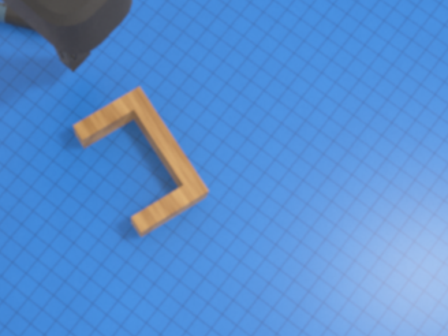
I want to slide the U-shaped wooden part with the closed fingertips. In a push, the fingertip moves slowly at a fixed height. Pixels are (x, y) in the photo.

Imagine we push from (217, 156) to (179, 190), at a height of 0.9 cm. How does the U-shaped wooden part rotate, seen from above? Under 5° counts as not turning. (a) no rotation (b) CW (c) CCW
b
